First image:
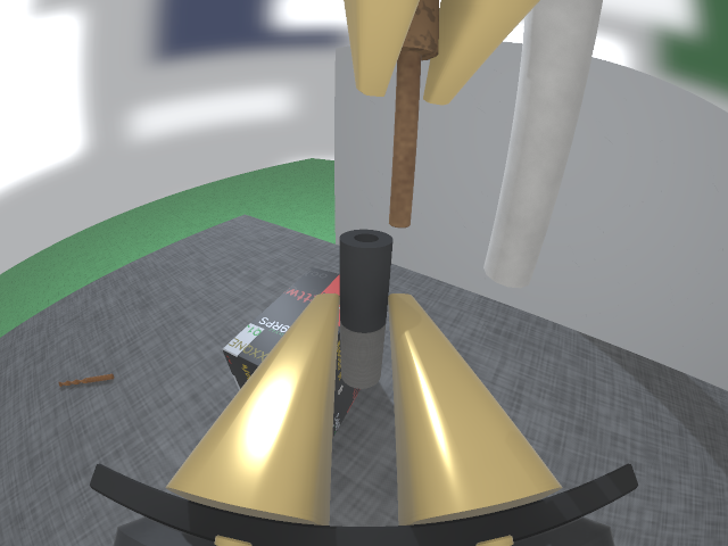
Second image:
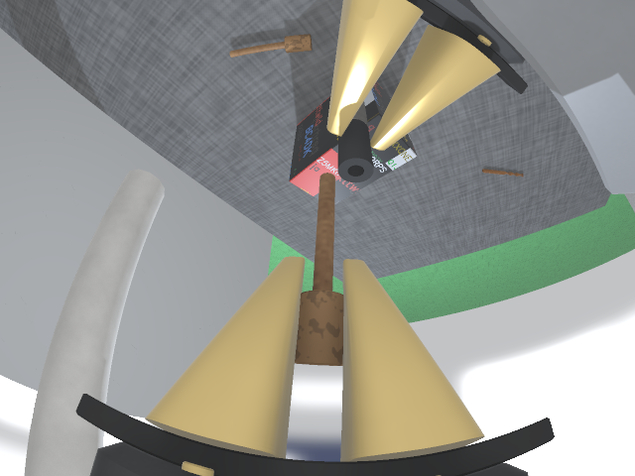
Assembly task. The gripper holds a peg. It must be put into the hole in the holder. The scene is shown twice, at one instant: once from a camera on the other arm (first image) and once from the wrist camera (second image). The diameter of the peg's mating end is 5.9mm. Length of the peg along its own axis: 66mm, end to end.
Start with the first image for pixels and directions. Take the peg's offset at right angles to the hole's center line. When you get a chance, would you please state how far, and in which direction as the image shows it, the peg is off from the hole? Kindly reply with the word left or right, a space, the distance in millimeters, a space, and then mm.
right 8.5 mm
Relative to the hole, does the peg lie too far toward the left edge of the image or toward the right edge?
It lies too far toward the right edge.
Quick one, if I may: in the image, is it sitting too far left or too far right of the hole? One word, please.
right
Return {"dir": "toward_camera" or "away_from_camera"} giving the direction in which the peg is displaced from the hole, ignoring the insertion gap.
{"dir": "away_from_camera"}
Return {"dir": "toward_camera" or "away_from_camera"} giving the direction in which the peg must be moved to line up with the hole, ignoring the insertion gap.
{"dir": "toward_camera"}
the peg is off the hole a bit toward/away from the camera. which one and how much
away, 6.8 mm
